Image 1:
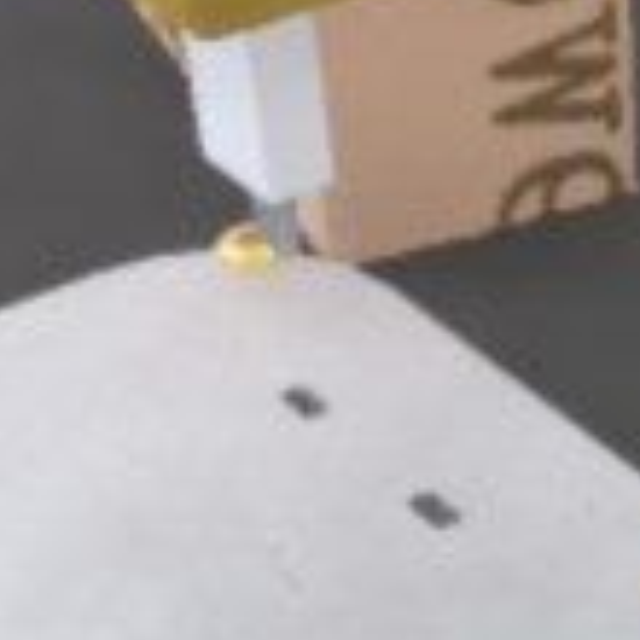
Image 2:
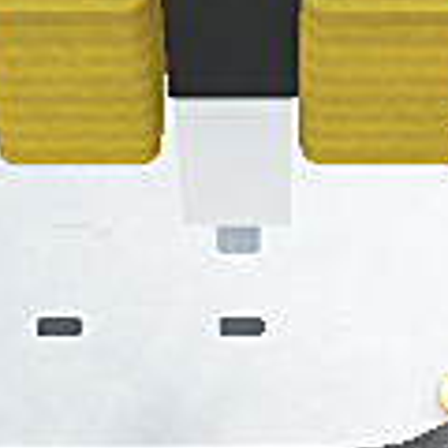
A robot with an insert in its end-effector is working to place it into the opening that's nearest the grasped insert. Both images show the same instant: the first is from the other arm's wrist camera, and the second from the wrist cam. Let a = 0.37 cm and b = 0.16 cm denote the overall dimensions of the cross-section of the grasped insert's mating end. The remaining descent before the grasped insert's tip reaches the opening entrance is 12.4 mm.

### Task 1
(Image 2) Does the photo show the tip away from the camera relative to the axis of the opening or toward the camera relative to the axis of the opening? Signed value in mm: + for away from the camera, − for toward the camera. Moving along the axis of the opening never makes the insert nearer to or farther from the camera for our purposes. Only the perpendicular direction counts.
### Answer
0.0

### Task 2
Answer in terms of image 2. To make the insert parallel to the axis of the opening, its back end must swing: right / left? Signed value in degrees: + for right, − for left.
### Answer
0
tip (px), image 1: [280, 246]
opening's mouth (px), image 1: [304, 402]
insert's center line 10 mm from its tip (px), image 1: [259, 108]
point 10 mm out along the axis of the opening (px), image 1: [285, 277]
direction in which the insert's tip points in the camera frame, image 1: [0.03, 0.74, 0.67]
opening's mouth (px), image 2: [241, 326]
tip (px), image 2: [238, 245]
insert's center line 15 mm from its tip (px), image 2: [235, 128]
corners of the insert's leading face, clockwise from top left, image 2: [216, 237], [261, 237], [261, 253], [216, 253]
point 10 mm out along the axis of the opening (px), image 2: [239, 262]
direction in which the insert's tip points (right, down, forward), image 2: [0.00, 0.53, 0.85]
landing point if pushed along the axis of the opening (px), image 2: [241, 326]
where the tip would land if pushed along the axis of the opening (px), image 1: [304, 402]
